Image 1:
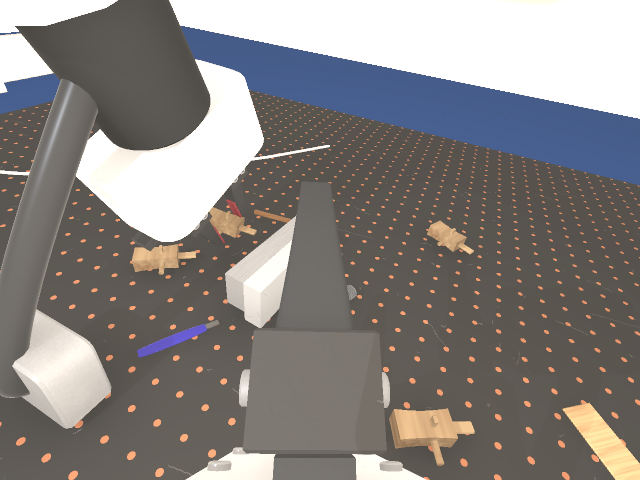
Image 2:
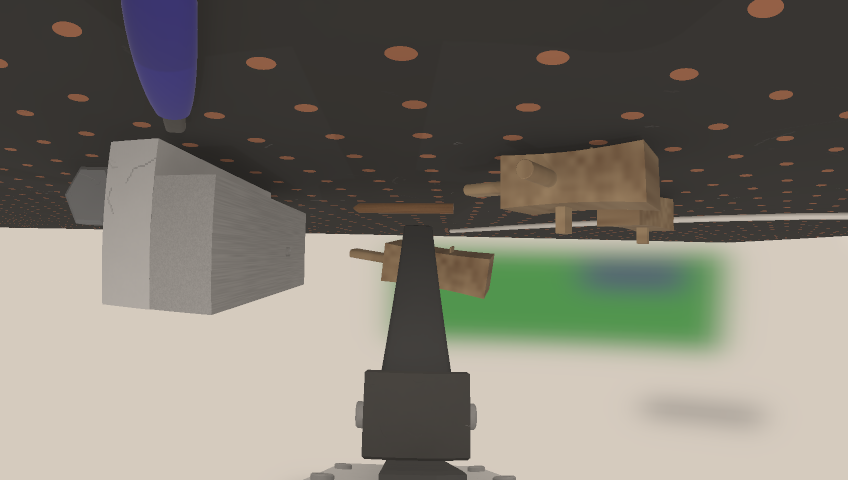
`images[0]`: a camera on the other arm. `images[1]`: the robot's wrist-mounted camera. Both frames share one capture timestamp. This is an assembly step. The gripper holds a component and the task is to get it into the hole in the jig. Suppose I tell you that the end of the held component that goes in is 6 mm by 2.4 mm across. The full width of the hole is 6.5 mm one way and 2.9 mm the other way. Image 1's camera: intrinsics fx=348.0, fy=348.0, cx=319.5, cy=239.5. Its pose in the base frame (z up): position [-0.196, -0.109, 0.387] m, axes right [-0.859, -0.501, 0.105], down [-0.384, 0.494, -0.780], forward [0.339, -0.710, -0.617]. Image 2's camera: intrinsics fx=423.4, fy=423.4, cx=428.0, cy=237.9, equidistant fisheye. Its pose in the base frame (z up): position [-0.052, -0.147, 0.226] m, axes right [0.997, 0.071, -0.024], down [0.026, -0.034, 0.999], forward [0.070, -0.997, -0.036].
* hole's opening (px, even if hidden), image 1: [278, 242]
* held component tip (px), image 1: [255, 232]
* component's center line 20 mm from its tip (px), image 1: [230, 224]
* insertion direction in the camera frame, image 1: [0.86, 0.38, -0.34]
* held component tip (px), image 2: [353, 252]
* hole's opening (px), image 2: [288, 251]
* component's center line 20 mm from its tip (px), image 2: [417, 263]
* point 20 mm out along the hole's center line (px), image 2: [352, 253]
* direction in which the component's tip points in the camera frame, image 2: [-0.96, -0.15, 0.23]
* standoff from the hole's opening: 20 mm
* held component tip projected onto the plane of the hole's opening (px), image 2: [287, 250]
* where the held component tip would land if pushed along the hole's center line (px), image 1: [277, 243]
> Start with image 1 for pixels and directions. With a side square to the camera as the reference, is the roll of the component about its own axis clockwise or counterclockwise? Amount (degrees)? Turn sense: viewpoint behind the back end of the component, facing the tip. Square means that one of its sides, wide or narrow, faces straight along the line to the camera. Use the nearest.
Can't tell exactly from this view: somewhere between 63° clockwise and 5° clockwise. A closer look or another angle would help.
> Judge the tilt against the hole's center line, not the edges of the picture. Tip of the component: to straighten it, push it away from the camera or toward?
Toward
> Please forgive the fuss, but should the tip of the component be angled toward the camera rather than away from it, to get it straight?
Yes
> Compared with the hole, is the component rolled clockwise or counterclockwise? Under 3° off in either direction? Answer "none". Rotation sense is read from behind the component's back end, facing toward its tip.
counterclockwise
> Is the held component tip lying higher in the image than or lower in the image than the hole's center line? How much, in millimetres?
1 mm lower
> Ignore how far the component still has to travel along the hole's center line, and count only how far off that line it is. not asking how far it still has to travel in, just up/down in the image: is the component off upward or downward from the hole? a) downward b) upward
a
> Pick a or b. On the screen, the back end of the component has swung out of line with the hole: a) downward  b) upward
a
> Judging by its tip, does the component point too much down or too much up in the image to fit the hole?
up
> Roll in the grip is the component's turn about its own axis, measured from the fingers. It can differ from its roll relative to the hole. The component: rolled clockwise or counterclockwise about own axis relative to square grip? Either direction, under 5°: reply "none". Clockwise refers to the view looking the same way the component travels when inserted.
counterclockwise
